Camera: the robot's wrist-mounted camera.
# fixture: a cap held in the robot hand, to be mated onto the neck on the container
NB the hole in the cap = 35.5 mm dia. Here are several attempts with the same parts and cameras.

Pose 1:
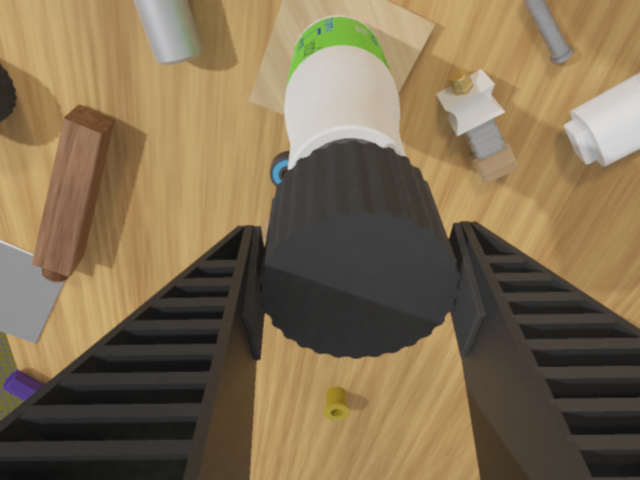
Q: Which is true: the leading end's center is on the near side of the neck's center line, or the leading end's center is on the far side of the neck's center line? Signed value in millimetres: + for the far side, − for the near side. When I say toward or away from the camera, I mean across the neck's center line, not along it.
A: 0.0

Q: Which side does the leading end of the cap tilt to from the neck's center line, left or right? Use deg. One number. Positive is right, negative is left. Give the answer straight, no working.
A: 0
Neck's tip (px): (348, 185)
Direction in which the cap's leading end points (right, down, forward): [0.00, -0.60, 0.80]
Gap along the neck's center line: 14.6 mm

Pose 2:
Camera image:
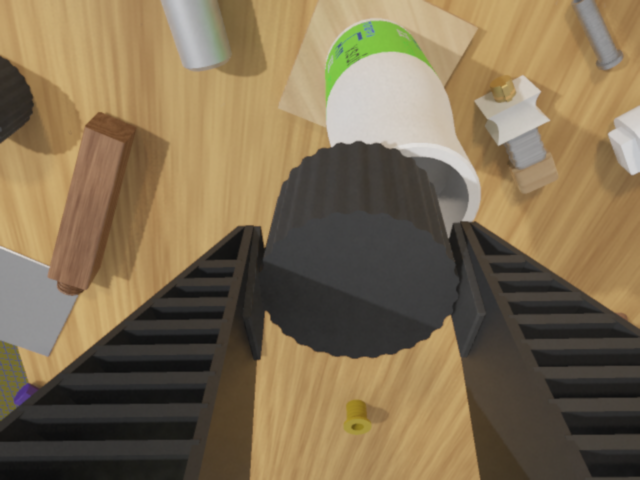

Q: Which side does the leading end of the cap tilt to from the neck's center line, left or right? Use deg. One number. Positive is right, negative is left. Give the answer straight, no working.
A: 3
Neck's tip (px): (412, 206)
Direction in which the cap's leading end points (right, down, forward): [0.06, -0.60, 0.80]
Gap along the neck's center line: 1.9 mm

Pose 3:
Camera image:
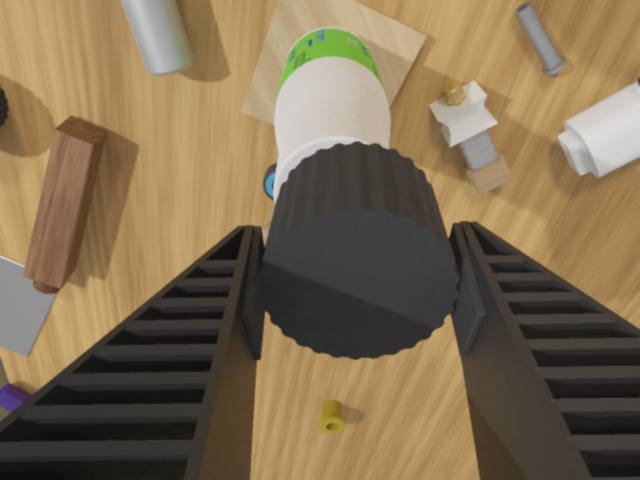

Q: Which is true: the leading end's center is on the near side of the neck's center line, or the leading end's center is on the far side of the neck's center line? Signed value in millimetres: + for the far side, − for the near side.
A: -0.6

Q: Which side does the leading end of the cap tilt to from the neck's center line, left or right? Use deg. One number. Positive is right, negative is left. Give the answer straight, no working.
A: 3
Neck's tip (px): (336, 196)
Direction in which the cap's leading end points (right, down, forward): [0.04, -0.58, 0.81]
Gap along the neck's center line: 11.4 mm

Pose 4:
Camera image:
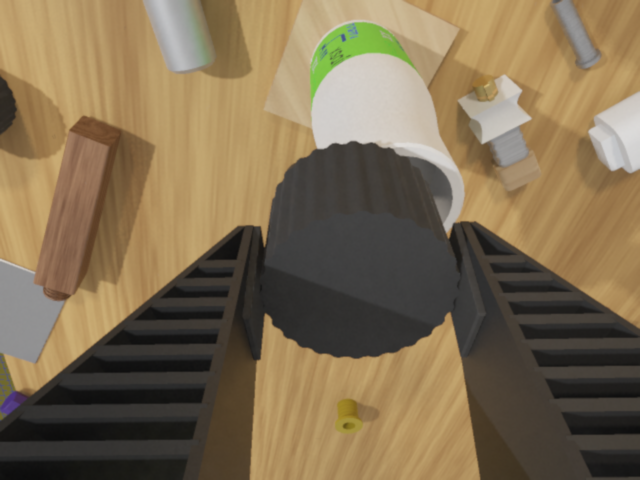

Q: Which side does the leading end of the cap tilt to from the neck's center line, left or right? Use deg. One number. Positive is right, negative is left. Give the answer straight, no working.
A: 2
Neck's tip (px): (397, 205)
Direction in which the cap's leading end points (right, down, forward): [0.00, -0.60, 0.80]
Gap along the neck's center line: 3.2 mm

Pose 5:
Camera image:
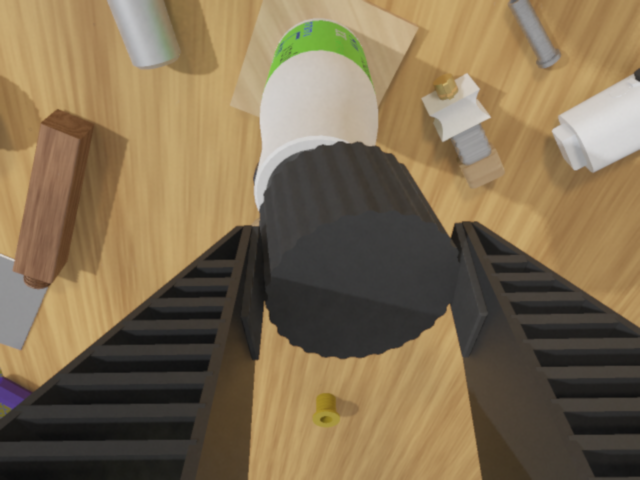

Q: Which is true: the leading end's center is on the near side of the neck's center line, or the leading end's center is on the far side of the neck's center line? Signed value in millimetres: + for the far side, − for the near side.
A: 0.0

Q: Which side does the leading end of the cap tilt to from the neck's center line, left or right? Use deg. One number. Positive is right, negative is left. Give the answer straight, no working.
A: -8
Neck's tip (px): (318, 196)
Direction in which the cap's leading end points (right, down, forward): [-0.15, -0.59, 0.79]
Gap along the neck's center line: 9.1 mm

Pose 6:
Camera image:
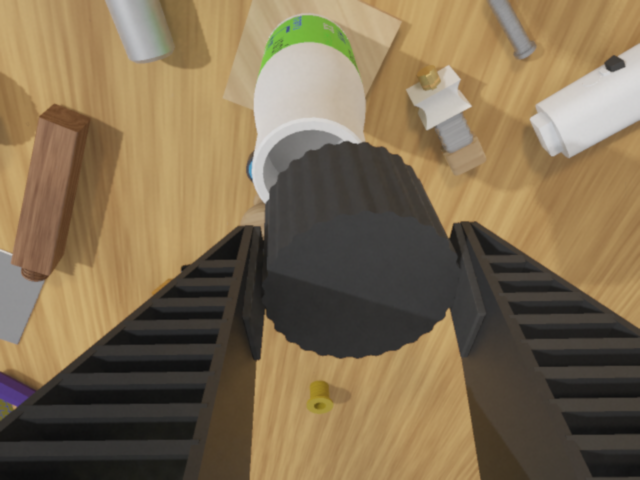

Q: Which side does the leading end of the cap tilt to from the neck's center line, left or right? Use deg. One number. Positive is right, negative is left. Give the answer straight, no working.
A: -3
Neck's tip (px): (311, 175)
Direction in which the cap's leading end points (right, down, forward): [-0.07, -0.60, 0.80]
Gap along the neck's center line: 21.2 mm

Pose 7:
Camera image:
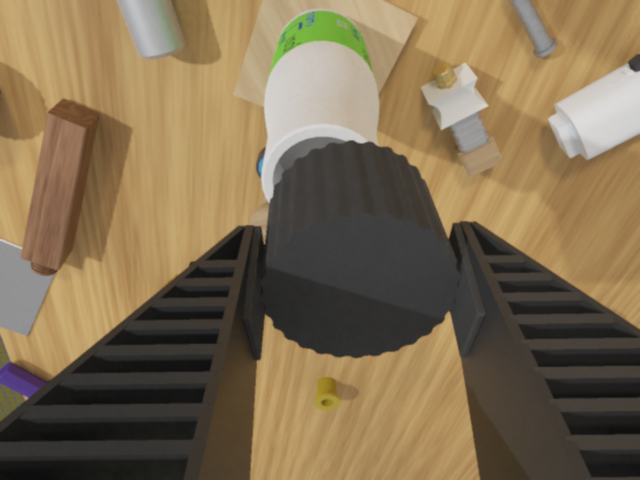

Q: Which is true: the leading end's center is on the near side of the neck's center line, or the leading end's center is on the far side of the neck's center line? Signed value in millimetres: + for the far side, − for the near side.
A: -0.3

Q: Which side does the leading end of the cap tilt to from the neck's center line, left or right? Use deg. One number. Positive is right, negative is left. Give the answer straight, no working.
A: -1
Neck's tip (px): (322, 182)
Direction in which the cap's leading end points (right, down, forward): [-0.03, -0.61, 0.79]
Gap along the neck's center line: 16.2 mm

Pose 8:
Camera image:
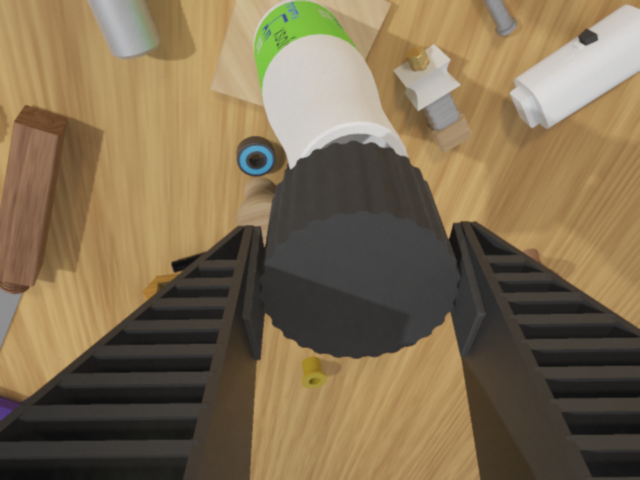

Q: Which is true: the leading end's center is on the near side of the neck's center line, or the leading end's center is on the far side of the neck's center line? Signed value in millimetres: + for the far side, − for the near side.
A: -5.0

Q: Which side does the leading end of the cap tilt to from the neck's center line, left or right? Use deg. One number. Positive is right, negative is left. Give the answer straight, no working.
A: 8
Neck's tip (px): (352, 177)
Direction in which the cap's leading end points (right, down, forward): [0.00, -0.60, 0.80]
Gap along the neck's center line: 21.6 mm
